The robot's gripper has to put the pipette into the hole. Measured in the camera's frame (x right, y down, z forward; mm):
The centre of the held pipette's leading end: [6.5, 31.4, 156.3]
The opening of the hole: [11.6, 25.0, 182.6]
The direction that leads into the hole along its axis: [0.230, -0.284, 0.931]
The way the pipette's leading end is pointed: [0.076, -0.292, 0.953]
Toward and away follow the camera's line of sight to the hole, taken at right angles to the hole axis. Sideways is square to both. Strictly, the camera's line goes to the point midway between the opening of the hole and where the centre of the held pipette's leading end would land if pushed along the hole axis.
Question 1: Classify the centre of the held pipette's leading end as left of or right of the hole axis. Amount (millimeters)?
0.7 mm right

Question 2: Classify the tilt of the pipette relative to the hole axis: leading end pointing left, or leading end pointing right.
left

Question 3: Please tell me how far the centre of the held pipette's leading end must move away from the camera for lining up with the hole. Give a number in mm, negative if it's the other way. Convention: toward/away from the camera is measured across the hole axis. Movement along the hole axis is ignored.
1.9
